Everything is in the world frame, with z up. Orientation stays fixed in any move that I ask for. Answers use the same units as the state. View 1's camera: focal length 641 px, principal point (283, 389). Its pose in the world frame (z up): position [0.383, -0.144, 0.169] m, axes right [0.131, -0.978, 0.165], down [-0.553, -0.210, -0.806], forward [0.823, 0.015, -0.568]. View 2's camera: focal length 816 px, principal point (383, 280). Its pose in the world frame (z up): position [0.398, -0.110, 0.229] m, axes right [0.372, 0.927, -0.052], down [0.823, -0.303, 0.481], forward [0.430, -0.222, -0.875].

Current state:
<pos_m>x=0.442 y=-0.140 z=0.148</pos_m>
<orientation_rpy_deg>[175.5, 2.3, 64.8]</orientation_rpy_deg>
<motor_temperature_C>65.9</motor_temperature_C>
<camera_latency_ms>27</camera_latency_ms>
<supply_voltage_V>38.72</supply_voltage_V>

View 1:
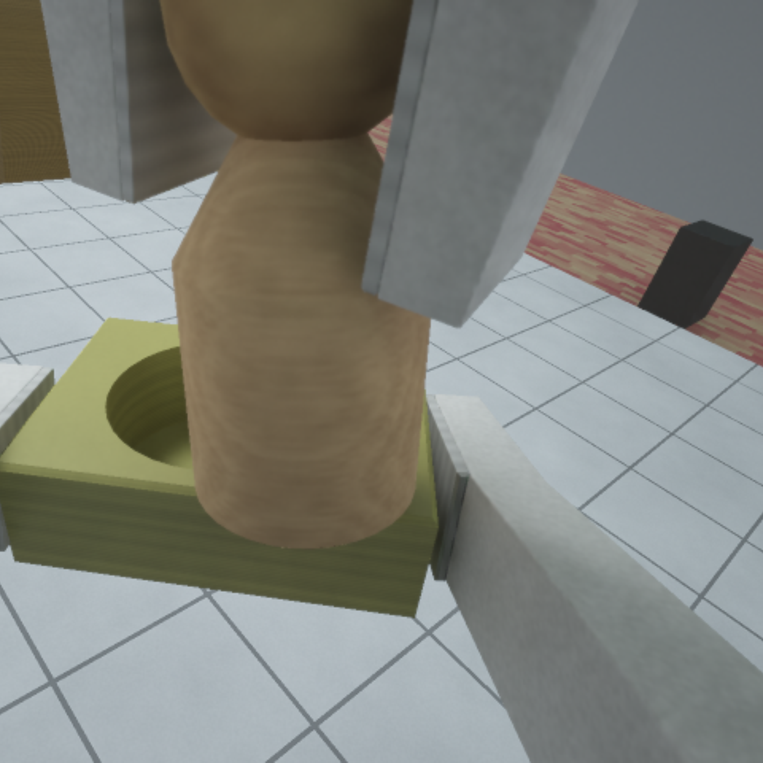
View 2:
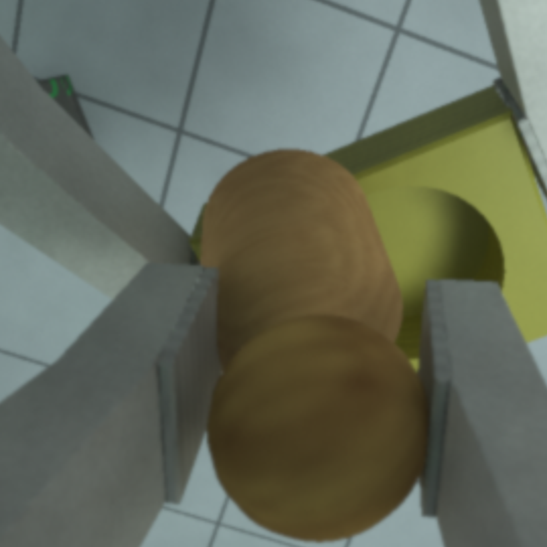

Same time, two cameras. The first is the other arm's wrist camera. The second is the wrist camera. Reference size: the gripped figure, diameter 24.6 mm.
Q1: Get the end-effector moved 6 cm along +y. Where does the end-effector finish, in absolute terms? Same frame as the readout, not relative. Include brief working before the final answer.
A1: Now at x=0.442 y=-0.140 z=0.148
Move by x=0.000 y=0.060 z=0.000
x: 0.442 + 0.000 = 0.442
y: -0.140 + 0.060 = -0.080
z: 0.148 + 0.000 = 0.148
Answer: x=0.442 y=-0.080 z=0.148
